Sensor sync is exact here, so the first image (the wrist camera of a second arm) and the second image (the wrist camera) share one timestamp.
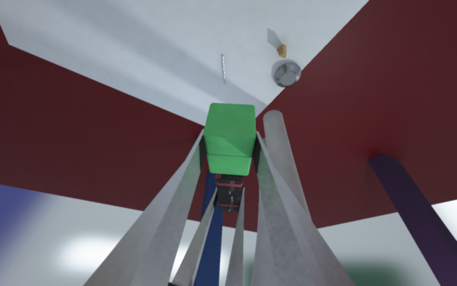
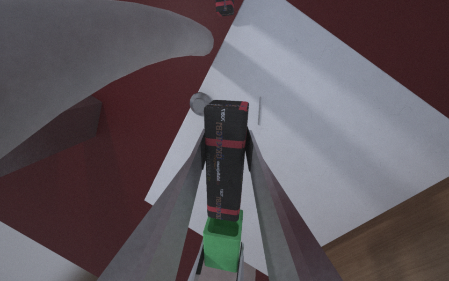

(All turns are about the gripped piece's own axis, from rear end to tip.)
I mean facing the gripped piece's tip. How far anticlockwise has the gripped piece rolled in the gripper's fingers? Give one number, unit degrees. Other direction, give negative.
+8

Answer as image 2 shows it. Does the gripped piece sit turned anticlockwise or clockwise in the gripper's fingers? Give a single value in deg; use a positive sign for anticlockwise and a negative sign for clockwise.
-8
